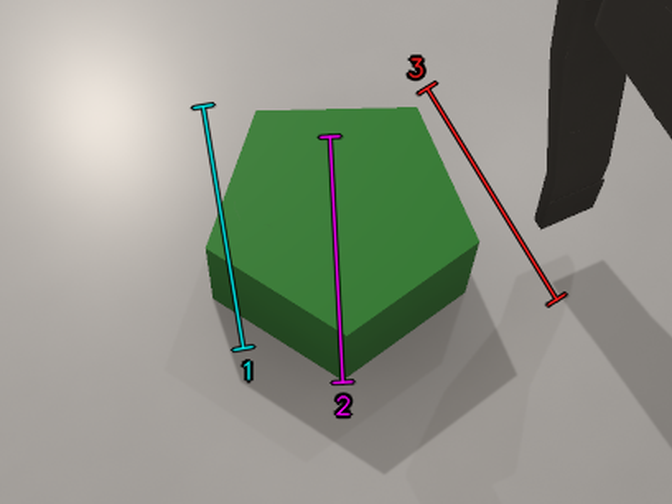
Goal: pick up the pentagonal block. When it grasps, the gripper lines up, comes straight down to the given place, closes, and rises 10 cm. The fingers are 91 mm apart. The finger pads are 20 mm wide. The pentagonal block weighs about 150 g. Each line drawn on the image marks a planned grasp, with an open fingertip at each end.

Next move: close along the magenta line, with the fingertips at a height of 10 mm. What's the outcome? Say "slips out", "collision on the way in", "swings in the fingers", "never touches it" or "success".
success
